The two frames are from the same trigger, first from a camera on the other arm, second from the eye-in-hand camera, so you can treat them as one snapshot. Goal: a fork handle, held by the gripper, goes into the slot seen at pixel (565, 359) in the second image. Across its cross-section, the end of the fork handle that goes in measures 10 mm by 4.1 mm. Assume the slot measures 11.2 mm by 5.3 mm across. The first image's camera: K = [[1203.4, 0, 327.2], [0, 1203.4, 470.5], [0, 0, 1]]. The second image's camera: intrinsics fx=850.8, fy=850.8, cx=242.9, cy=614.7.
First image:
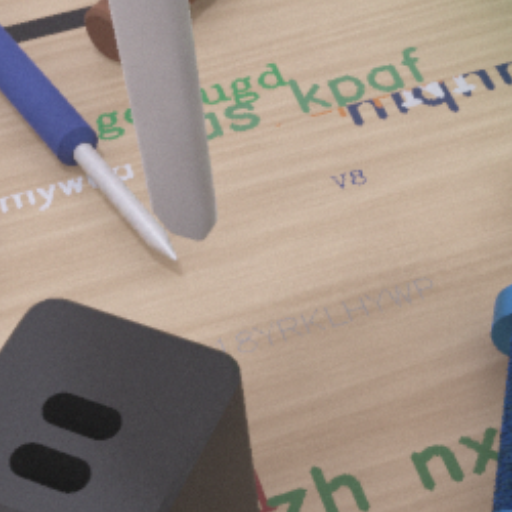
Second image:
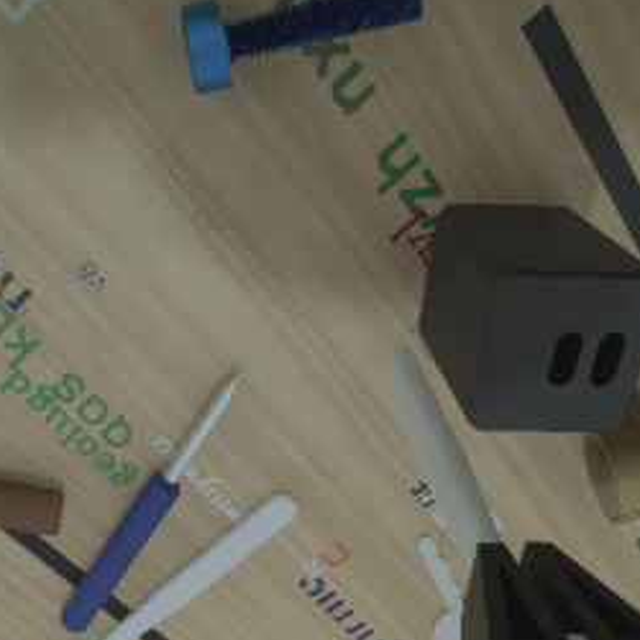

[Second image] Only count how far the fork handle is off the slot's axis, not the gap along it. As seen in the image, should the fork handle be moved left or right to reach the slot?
Right
